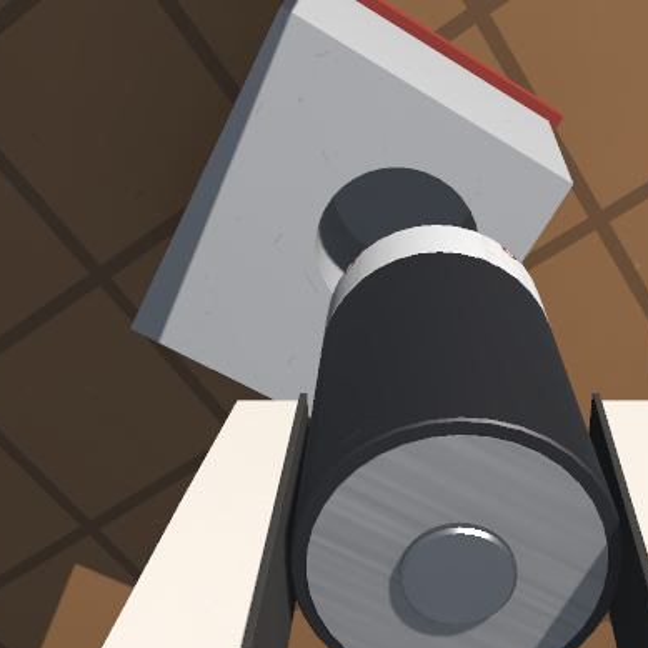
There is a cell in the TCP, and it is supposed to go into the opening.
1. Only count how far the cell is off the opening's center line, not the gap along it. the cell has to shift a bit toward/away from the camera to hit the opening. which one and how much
away, 10.2 mm

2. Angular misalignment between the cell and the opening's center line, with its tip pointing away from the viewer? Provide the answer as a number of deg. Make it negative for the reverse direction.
2.8

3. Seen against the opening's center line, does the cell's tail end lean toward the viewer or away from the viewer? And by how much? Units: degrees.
Toward, 2.8°

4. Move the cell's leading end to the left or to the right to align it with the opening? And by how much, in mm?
Left, 5.7 mm

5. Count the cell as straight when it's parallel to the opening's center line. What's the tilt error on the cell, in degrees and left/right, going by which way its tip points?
1.7° left

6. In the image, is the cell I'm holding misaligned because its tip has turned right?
No
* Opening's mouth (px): [397, 249]
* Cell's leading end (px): [435, 331]
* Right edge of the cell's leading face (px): [542, 335]
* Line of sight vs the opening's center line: 19.9°
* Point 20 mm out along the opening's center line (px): [394, 294]
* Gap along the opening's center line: 55.8 mm
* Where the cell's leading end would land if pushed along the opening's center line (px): [434, 191]
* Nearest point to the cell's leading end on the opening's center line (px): [385, 404]
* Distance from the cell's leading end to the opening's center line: 11.7 mm
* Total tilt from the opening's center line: 3.3°
